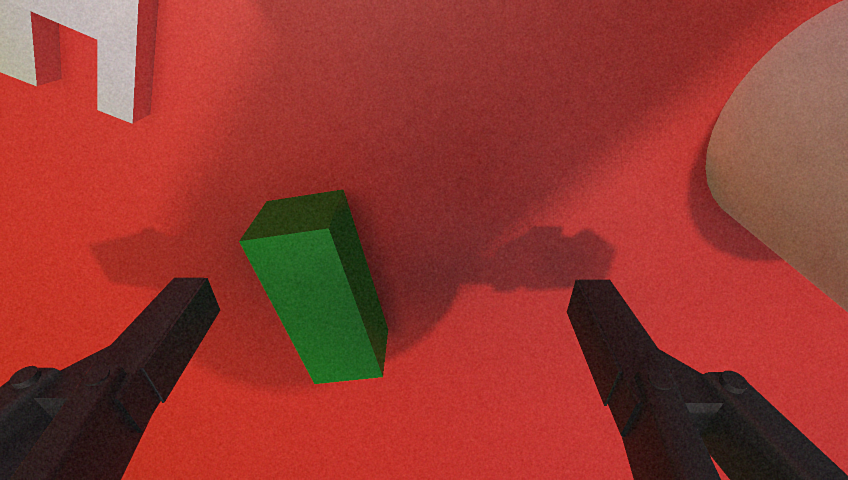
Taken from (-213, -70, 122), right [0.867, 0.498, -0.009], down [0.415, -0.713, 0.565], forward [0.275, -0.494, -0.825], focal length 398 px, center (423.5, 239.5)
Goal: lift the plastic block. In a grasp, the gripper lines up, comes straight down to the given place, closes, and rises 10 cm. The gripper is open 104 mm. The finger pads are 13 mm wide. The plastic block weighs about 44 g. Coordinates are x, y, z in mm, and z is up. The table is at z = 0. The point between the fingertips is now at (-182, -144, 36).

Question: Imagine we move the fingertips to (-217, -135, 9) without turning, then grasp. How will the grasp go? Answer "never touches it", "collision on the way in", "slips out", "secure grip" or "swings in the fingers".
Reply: never touches it

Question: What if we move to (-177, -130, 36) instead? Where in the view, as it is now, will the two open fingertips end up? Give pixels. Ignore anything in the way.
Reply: (246, 269) and (620, 271)

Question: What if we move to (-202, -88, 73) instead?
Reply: (43, 160) and (832, 162)

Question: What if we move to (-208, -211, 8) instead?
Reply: (142, 329) and (393, 330)

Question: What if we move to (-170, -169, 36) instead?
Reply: (233, 356) and (547, 358)
